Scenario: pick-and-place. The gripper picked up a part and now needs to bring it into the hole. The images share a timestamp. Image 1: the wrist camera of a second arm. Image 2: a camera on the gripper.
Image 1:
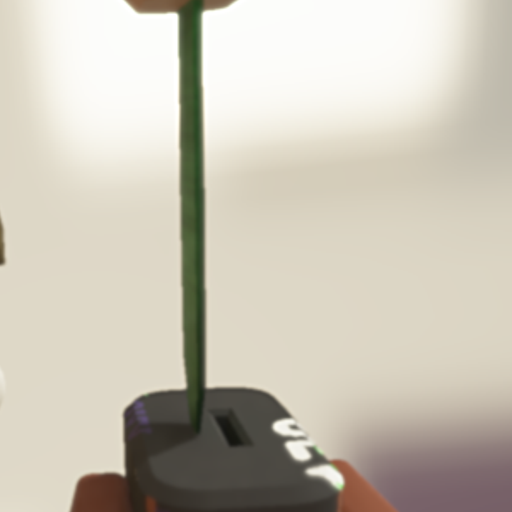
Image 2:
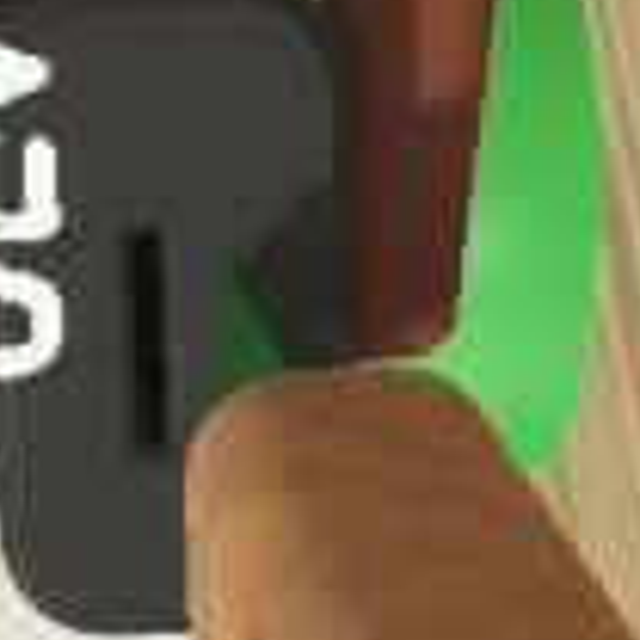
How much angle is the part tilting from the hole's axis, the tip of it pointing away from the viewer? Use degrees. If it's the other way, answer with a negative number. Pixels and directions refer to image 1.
0

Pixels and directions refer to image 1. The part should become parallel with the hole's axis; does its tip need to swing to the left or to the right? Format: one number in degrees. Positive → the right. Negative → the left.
-1

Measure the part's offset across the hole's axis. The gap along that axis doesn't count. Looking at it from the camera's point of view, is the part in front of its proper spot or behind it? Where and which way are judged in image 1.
front

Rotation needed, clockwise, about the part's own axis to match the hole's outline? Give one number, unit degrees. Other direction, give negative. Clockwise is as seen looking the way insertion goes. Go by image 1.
0
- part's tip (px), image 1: [194, 427]
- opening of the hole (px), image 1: [229, 426]
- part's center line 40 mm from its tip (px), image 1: [190, 87]
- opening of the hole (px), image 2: [152, 342]
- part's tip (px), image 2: [225, 330]
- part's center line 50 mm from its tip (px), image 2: [341, 590]
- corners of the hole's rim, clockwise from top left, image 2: [131, 234], [163, 232], [171, 448], [140, 450]
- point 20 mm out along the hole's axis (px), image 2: [179, 430]
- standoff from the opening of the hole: 0.4 mm
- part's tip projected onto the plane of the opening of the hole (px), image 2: [224, 329]
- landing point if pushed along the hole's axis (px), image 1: [194, 429]

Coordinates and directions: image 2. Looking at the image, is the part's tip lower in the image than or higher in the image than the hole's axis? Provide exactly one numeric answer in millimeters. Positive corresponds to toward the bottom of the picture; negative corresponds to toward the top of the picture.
-0.8

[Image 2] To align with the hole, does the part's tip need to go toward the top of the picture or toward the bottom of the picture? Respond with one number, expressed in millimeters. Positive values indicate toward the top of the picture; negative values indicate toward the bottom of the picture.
-0.8

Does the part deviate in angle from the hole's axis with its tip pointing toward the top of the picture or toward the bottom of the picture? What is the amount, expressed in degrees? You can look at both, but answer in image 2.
0 deg
